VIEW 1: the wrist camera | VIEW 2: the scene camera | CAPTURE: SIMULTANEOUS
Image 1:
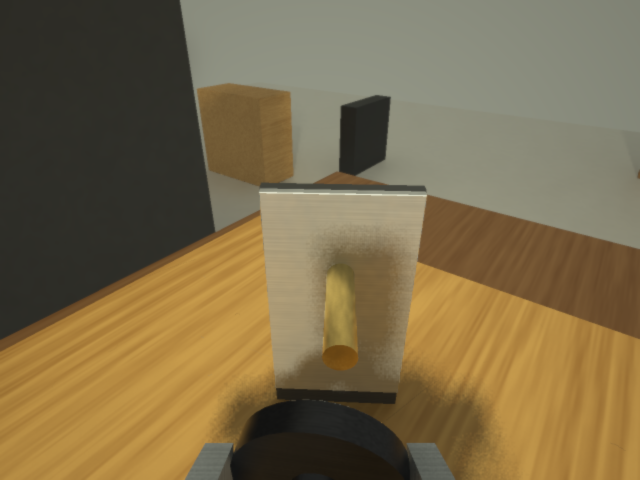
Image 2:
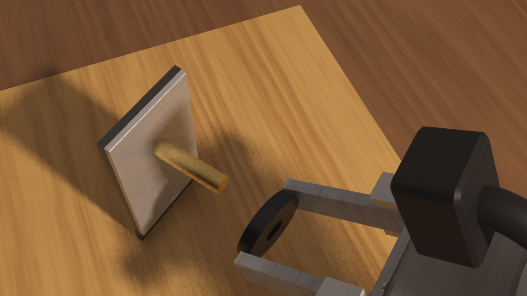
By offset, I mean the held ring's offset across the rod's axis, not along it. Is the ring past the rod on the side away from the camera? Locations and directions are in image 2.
Yes
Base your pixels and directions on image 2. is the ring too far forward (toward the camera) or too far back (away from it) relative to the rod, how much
too far back, 1.8 mm
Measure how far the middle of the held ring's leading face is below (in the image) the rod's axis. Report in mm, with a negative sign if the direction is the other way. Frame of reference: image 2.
5.3
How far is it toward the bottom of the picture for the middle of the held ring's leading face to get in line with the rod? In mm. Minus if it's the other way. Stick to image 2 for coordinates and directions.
-5.3
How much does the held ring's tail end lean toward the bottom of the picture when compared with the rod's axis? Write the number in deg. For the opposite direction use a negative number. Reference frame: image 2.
6
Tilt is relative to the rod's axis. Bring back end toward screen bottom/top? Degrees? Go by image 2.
Toward screen top, 6°
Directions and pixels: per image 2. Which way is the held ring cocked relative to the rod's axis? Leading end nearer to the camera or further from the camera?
Further
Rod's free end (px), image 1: (340, 357)
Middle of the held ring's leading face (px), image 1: (322, 455)
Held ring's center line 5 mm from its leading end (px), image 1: (319, 474)
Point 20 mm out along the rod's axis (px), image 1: (339, 414)
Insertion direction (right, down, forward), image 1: [0.05, -0.50, 0.86]
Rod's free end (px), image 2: (222, 185)
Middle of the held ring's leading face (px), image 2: (262, 221)
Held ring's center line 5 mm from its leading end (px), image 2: (269, 226)
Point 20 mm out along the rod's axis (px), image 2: (252, 203)
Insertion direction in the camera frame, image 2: [-0.83, -0.48, 0.27]
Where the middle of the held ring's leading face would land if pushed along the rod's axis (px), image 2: (218, 194)
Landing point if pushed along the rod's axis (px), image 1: (326, 365)
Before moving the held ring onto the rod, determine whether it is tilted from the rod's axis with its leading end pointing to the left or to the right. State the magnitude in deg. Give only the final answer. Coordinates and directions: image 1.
Right, 6°
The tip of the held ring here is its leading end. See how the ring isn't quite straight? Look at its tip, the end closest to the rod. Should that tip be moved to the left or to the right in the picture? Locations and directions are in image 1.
Left
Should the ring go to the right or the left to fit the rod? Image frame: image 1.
It should go to the right.
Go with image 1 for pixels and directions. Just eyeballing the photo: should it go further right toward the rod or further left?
It should go further right.
